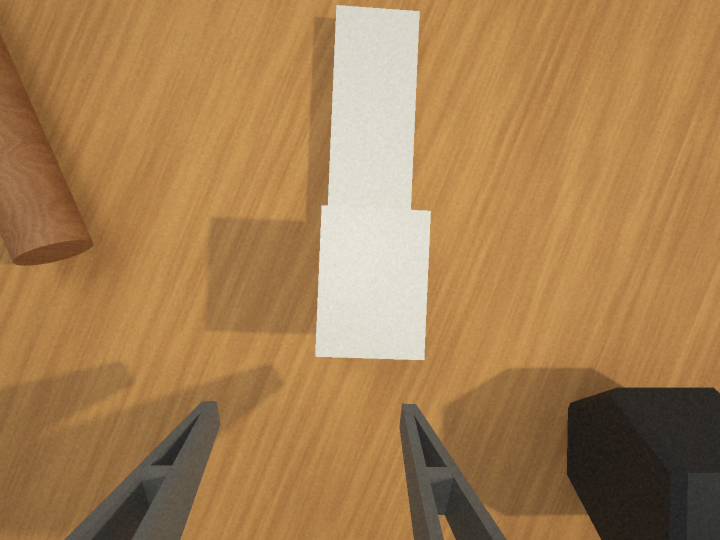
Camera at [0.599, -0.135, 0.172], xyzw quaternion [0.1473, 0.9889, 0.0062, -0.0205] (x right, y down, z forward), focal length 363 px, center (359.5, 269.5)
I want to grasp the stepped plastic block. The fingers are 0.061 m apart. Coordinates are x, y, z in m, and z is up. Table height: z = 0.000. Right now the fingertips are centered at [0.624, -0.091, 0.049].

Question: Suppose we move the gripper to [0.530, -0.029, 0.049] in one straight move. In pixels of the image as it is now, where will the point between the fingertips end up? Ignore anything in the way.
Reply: [621, 498]

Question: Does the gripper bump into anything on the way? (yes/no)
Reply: yes

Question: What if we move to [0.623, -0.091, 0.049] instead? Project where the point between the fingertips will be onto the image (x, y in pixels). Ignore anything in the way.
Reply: [312, 413]

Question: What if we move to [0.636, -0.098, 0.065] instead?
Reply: [259, 427]
